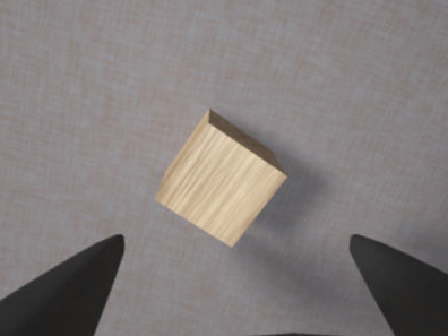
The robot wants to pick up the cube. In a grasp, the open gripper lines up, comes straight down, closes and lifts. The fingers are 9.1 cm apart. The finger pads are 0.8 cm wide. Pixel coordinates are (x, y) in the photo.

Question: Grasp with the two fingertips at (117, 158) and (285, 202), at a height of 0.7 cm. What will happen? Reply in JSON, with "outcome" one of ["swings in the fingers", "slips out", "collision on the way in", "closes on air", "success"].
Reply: {"outcome": "success"}
